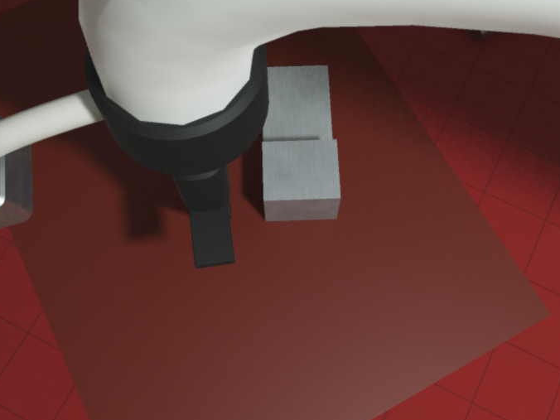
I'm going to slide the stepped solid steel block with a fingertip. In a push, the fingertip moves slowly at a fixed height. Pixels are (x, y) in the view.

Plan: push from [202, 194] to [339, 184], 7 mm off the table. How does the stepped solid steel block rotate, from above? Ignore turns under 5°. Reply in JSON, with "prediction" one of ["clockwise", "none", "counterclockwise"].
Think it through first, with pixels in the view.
In the view, it goes mostly right.
The center of mass is at [299, 160]. Projected to the push's height, it's at [298, 165].
The push's line passes below the center of mass.
Pushing right, below the center of mass, turns it counterclockwise.
Answer: {"prediction": "counterclockwise"}
